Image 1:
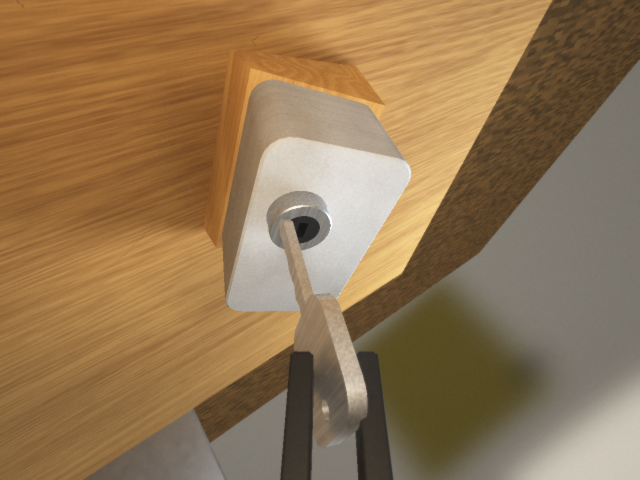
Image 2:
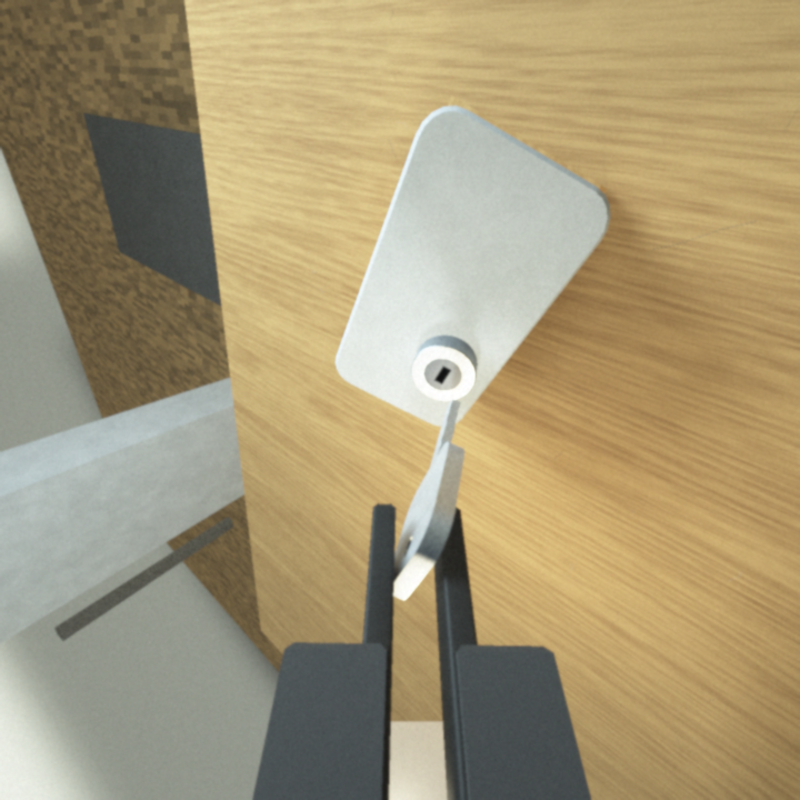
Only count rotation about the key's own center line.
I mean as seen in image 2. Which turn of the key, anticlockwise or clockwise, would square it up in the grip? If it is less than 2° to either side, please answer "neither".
anticlockwise
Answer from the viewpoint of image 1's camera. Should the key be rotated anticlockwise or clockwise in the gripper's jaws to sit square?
anticlockwise
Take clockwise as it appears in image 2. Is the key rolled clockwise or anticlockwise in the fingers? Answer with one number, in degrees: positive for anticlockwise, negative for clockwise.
-15
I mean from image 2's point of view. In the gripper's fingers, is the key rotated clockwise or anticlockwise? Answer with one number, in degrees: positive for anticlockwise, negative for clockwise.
-15
